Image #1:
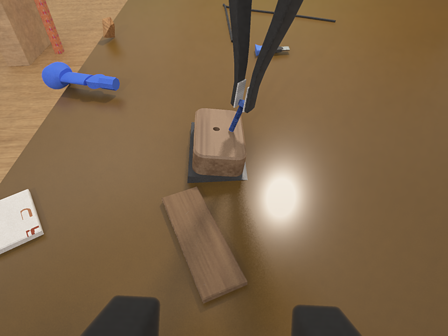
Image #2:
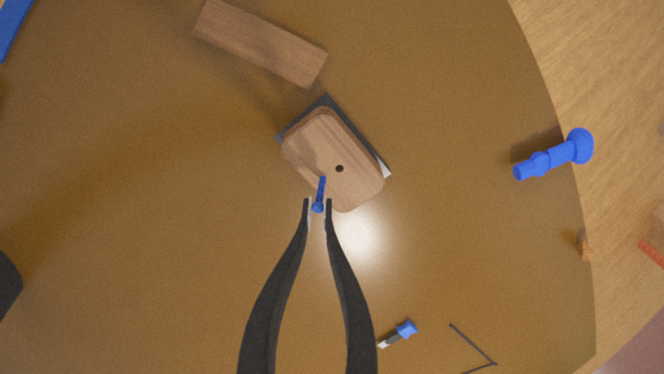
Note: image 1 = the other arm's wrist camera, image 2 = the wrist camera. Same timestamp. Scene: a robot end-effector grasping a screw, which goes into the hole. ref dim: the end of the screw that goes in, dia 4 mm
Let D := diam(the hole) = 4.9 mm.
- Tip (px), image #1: (231, 130)
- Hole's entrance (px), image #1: (216, 128)
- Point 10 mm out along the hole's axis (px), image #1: (217, 117)
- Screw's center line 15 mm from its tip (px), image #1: (239, 112)
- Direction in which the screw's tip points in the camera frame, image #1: [-0.37, 0.77, 0.51]
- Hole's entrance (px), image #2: (339, 168)
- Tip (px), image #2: (323, 177)
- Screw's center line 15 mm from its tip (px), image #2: (319, 197)
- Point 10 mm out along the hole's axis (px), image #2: (340, 177)
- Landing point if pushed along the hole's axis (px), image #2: (323, 176)
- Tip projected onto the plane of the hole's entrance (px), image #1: (230, 131)
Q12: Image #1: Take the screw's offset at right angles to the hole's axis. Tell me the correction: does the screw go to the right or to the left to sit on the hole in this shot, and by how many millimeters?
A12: To the left, 10.6 millimeters
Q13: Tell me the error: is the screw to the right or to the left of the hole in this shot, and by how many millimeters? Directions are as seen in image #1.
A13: To the right, 10.6 millimeters
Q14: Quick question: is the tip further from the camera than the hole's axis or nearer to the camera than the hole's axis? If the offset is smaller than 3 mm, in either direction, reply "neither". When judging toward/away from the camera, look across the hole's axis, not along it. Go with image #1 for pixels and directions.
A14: neither
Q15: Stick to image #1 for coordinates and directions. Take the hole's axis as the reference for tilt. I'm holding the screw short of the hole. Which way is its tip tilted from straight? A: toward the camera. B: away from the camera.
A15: A
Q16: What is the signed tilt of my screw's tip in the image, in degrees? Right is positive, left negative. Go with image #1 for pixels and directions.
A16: -14°
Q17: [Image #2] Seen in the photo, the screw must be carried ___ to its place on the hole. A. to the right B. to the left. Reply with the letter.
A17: A
